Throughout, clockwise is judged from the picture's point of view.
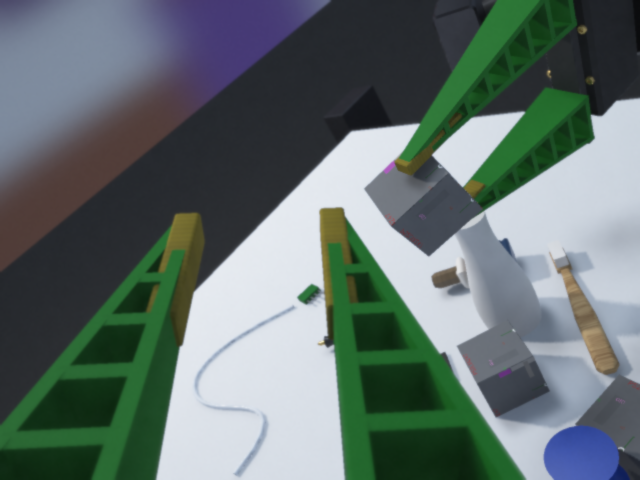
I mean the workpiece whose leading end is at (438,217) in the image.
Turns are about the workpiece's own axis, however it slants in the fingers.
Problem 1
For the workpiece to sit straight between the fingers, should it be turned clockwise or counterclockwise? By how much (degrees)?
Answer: clockwise, 17°
